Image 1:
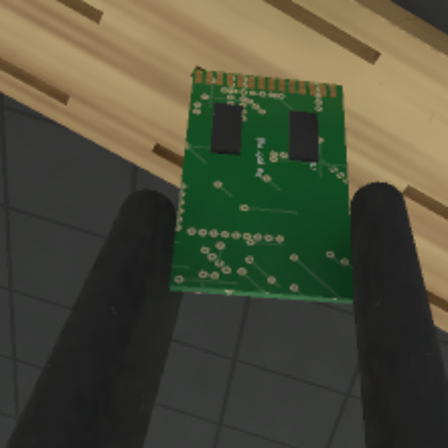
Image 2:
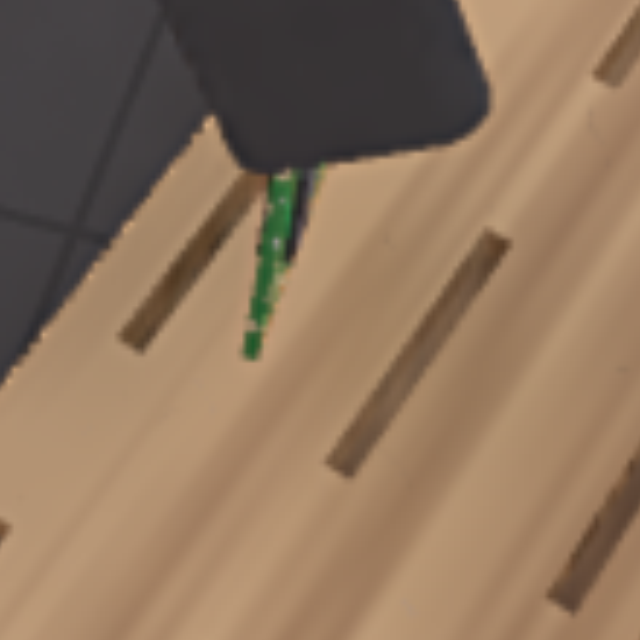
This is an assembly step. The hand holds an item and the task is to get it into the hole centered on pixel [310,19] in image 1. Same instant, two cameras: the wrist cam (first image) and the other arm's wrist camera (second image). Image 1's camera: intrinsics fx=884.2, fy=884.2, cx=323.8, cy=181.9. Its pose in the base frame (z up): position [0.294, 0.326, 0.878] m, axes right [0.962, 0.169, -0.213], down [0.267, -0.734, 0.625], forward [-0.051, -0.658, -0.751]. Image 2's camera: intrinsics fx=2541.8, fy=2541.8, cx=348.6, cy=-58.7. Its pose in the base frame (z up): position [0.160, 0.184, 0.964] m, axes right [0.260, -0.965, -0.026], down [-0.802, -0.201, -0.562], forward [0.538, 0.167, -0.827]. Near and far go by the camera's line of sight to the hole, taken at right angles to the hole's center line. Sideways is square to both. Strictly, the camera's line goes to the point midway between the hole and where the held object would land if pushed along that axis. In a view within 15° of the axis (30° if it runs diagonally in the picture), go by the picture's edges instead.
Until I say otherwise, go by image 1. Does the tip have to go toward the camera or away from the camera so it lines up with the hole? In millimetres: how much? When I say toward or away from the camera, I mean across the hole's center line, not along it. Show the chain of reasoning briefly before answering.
Image 1: tip at (268, 79), hole at (310, 19)
Image 2: tip at (289, 250), hole at (215, 231)
Let g be the gap along the axis, d the offset away from image 1's camera, and s the offset to the right in image 1
s ≈ -2.3 mm
In image 1 it looks 13.8 mm out along the axis: 0.53 g + 0.85 d + 0.01 s = 13.8
In image 2 it looks -3.0 mm out along the axis: 0.47 g - 0.54 d + 0.7 s = -3.0
Solving: g = 9.2 mm, d = 10.5 mm
So: toward, 10.5 mm

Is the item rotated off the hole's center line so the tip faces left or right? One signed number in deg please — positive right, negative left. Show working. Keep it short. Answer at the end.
Tip at (268, 79)
50 mm back along its center line: (263, 290)
If it were straight, that would be at (183, 255)
The difference has a component of 87.8 px right
At about 6.46 px/mm, that's 87.8 / 6.46 = 13.6 mm
Its rear end leans asin(13.6 / 50) = 16° that way, so its tip points left
So: -16

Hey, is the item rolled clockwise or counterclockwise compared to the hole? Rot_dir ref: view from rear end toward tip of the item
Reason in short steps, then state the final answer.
Across its tip, its midline runs from (193, 71) to (341, 87)
Matched to the hole, that would run from (198, 54) to (334, 103)
So it's rolled about 18° counterclockwise
So: counterclockwise

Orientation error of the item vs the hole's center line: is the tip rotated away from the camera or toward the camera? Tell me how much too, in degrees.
toward, 2°

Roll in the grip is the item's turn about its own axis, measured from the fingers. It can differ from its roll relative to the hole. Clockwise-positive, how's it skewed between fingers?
+11°

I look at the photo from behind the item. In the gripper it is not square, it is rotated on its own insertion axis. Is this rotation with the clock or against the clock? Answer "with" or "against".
with
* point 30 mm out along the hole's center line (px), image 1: (270, 105)
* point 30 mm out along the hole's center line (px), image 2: (192, 82)
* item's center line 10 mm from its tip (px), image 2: (302, 183)
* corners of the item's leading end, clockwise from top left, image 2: (319, 146), (334, 151), (256, 363), (240, 358)
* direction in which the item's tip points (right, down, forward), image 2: [-0.14, 0.73, 0.67]
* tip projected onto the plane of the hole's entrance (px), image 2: (293, 291)
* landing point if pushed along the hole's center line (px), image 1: (280, 55)

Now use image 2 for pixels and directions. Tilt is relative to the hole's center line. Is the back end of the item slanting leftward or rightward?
It slants rightward.
